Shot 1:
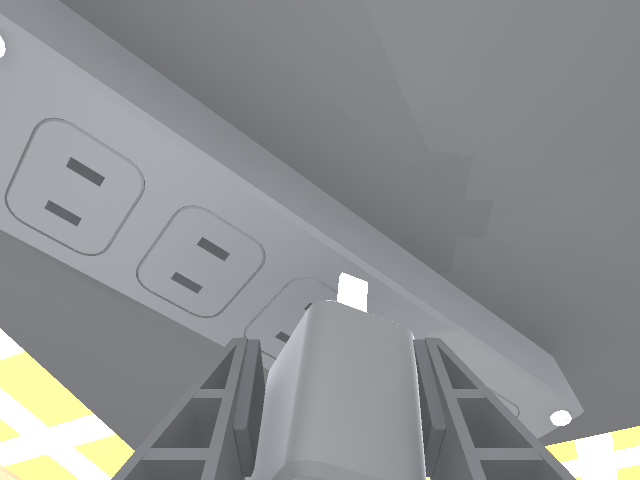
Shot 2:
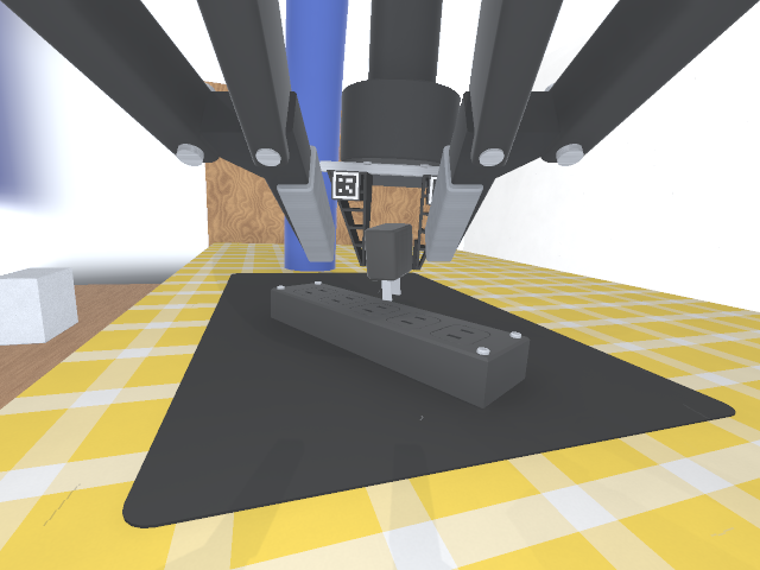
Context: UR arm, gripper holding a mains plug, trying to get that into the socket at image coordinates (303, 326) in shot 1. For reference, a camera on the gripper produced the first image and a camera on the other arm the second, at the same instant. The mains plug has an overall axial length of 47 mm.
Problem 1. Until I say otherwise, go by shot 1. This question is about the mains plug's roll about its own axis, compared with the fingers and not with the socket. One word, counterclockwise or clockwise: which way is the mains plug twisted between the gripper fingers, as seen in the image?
clockwise
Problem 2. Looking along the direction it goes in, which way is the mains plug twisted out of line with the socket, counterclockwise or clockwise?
It's twisted 15° counterclockwise out of line.
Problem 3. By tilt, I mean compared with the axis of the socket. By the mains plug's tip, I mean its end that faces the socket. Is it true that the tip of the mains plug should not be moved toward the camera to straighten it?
Yes
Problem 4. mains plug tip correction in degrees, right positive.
-5
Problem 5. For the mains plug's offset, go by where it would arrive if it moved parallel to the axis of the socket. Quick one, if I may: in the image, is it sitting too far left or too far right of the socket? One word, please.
right
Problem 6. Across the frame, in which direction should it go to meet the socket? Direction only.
left
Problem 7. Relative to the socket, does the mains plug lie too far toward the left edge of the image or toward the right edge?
It lies too far toward the right edge.
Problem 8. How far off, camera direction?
14.8 mm too close to the camera.
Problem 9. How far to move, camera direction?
14.8 mm away from the camera.
